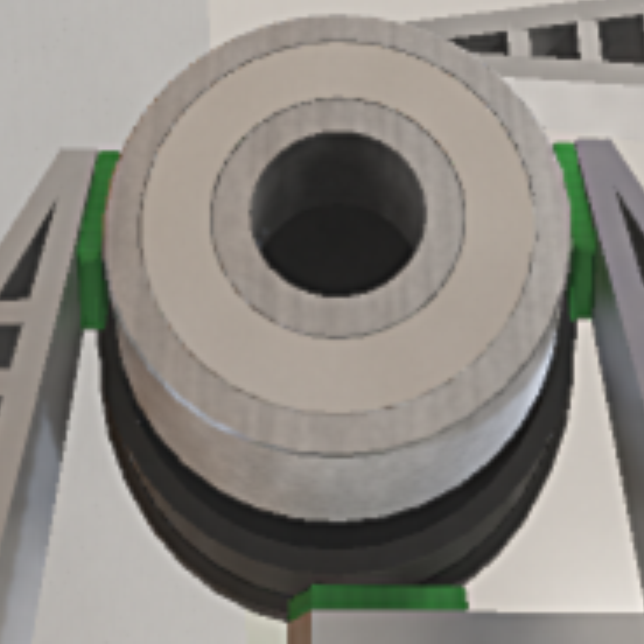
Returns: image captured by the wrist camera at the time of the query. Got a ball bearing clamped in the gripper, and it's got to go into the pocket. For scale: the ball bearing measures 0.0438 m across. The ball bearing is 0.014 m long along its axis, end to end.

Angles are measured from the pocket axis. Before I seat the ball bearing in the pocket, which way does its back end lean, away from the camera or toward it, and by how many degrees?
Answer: Away from the camera, by 9.9 degrees.
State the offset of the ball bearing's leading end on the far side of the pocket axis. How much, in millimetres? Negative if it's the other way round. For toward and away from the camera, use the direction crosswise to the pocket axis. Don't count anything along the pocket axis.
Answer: 0.3
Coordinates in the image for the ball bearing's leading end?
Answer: (337,282)
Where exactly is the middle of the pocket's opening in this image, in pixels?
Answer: (337,297)
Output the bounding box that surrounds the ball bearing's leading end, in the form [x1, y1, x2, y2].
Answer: [115, 88, 557, 519]
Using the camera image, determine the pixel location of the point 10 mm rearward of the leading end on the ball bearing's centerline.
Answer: (337,231)
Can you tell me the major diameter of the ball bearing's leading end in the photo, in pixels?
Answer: 442
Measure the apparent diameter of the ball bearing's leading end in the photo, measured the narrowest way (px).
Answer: 429
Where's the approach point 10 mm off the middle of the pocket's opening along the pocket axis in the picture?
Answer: (337,267)
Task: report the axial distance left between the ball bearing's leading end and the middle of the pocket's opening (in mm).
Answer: 4.3
